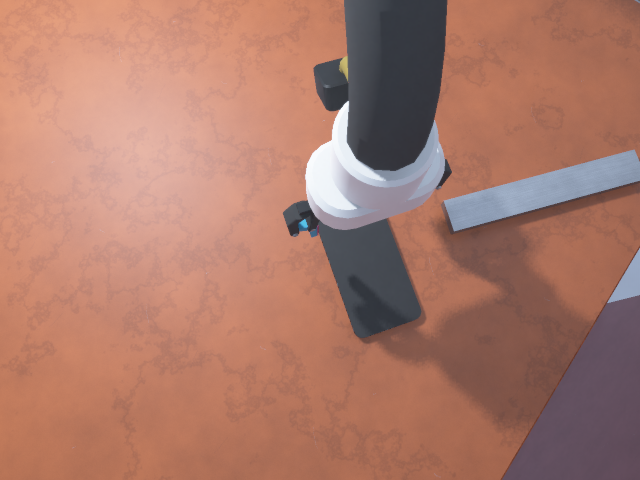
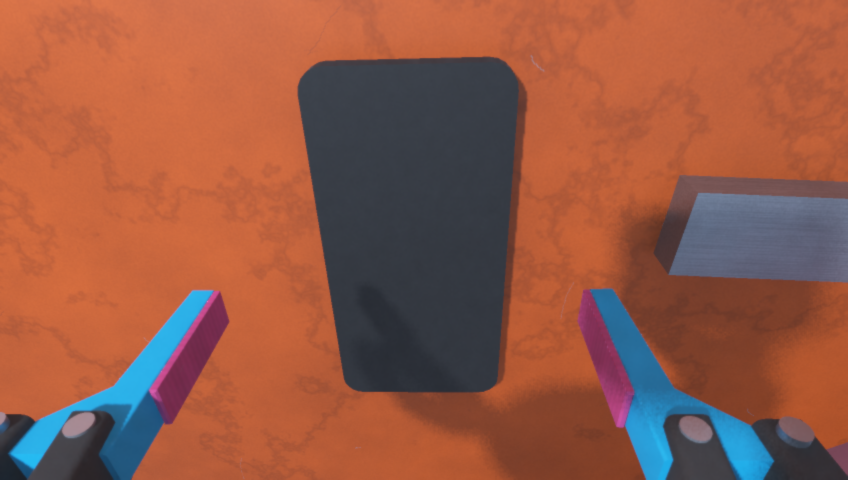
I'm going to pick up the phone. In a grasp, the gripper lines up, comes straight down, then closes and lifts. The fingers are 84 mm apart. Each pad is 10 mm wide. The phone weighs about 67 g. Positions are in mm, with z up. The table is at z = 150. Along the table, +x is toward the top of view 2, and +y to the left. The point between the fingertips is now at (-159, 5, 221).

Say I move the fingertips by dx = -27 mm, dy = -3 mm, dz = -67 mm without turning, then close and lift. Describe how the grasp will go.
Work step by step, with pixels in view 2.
Open fingertips: (313, 251) and (530, 249)
Their height above the table: 3 mm
Way in: clear.
The fingers overlap it by 5 mm from their tips.
Width at the pads: 68 mm
Once gripped, the pads press on it head-on.
Weight: about 67 g
Center of mass: (415, 255), 1 mm horizontally from the middle of where it's gripped
The pads can hold that.
Answer: It's held firmly, and lifts cleanly.
